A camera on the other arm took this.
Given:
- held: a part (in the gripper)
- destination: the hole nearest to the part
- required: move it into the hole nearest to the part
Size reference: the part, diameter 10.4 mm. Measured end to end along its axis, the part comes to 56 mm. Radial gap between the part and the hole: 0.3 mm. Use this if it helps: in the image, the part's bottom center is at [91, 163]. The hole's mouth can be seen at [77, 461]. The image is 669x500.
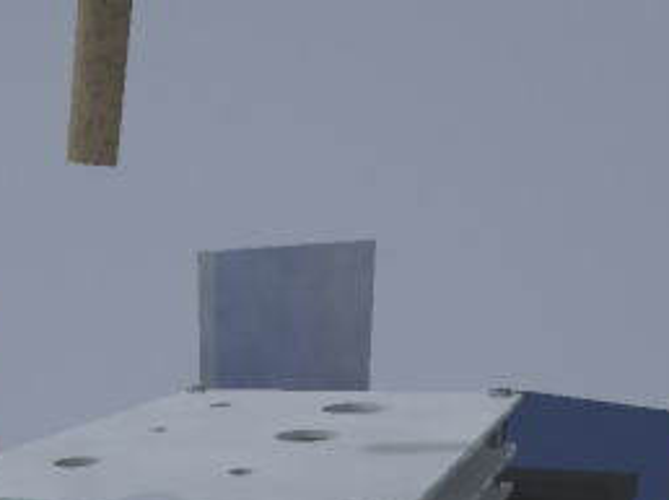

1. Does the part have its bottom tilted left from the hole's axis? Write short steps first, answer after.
Bottom at [91, 163]
20 mm back along its center line: [101, 48]
If it were straight, that would be at [84, 50]
The difference has a component of 16.1 px right
At about 5.1 px/mm, that's 16.1 / 5.1 = 3.2 mm
Its rear end leans asin(3.2 / 20) = 9° that way, so its bottom points left
=> yes
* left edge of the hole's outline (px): [53, 463]
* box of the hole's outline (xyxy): [53, 456, 100, 467]
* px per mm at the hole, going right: 4.3
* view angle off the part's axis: 88 degrees
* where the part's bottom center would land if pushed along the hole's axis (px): [109, 460]
